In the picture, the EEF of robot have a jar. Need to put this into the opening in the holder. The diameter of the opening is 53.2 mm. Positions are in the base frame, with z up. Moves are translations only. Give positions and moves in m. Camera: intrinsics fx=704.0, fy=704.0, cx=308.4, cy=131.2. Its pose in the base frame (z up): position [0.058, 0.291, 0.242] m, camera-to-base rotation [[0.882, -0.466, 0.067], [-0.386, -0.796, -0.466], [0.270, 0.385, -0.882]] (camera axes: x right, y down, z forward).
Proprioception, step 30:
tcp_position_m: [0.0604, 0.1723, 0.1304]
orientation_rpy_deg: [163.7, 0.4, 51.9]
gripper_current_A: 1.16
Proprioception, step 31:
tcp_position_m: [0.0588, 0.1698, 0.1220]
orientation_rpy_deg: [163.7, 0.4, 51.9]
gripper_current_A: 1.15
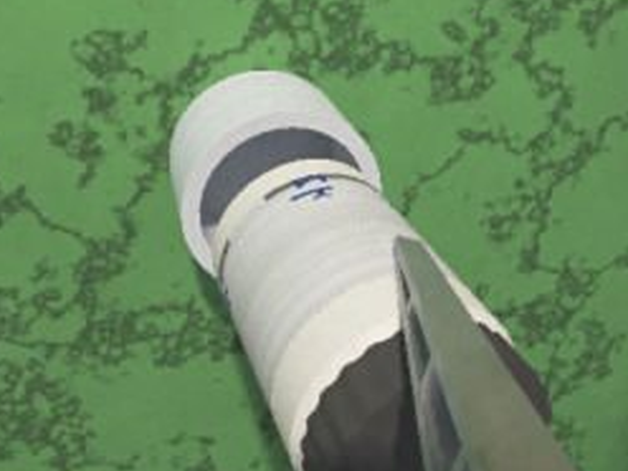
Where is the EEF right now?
[0.0588, 0.1698, 0.1220]

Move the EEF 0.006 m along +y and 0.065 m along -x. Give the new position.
[-0.0062, 0.1758, 0.1220]

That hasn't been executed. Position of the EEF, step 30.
[0.0604, 0.1723, 0.1304]
